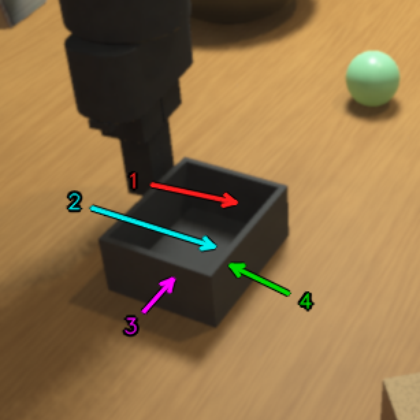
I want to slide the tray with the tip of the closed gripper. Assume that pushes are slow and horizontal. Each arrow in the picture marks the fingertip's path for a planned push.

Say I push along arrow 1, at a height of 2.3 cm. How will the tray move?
It slides, and turns clockwise by about 35° (seen from above).

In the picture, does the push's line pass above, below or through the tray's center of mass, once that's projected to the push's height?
Above it

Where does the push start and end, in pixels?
From (152, 184) to (235, 202)
